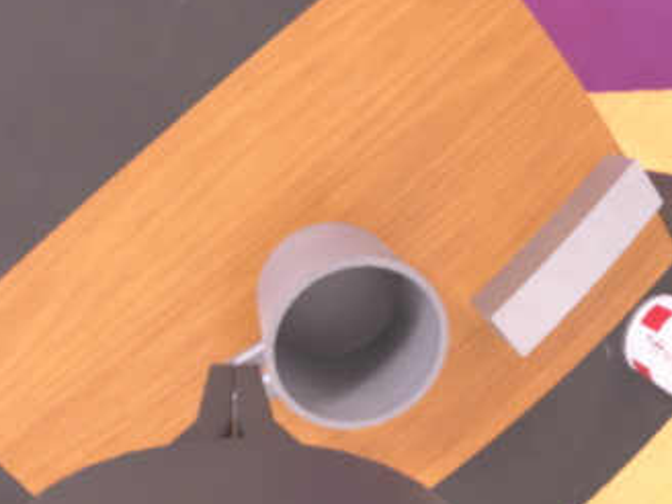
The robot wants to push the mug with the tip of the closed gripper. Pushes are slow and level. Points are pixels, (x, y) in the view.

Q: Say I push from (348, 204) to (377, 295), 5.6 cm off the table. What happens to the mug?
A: It slides, and turns clockwise by about 20° (seen from above).
